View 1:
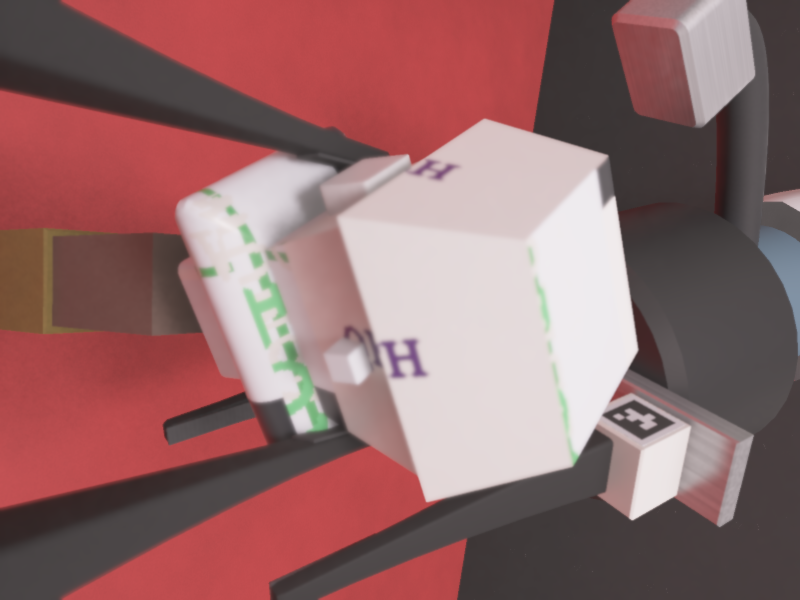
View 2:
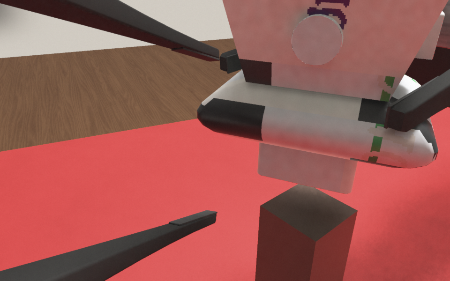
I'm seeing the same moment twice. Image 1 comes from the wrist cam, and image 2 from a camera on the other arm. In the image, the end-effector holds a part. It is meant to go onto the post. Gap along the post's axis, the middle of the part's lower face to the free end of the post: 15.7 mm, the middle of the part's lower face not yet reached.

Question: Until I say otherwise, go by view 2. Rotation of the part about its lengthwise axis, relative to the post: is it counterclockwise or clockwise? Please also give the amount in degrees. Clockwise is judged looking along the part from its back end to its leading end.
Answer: 27° counterclockwise

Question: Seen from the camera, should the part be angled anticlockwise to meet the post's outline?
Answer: No

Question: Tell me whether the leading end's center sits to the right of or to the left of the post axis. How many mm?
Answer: 2 mm left

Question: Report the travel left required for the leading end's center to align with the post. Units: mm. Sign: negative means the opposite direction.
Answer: -2

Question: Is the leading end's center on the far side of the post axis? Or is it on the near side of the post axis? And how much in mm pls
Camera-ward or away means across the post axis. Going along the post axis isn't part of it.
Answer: 1 mm to the far side

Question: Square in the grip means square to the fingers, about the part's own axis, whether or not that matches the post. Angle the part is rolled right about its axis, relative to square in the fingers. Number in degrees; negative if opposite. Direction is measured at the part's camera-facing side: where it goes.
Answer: 27

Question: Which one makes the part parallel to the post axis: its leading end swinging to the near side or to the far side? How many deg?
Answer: 0°
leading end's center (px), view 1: (243, 294)
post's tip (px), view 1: (194, 284)
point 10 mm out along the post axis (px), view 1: (225, 285)
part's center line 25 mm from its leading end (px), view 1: (336, 297)
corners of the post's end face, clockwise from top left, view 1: (152, 232), (232, 238), (231, 331), (151, 335)
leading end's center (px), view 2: (309, 162)
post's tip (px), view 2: (308, 208)
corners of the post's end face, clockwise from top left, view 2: (260, 205), (302, 181), (357, 210), (315, 241)
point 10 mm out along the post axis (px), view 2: (312, 181)
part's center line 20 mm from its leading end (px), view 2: (318, 99)
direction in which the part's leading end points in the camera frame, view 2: [-0.02, 0.89, 0.46]
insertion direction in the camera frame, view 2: [-0.01, 0.89, 0.45]
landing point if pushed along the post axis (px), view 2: (303, 205)
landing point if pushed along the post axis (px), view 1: (194, 292)

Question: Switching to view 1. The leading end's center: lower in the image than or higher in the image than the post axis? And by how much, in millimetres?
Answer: 2 mm lower

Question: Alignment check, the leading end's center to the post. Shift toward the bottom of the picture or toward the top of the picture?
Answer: up
